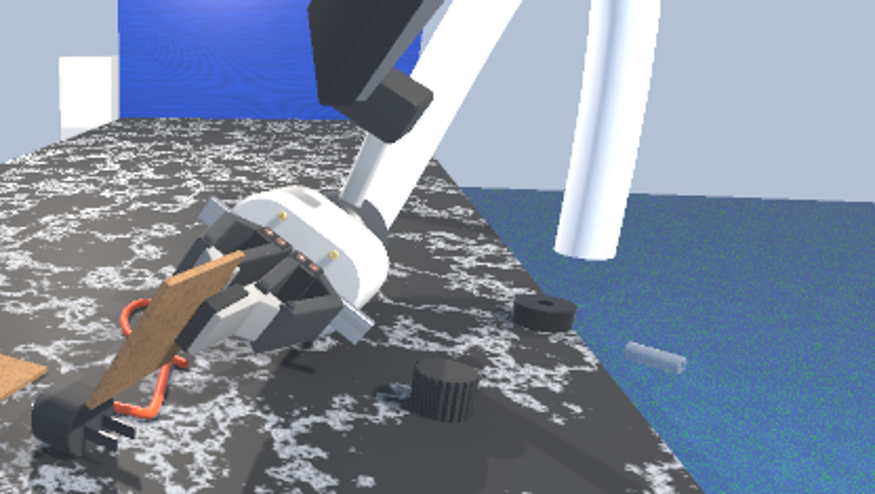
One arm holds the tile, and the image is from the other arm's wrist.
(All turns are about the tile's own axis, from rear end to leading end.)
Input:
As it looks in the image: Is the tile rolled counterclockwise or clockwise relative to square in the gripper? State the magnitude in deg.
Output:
counterclockwise, 2 deg
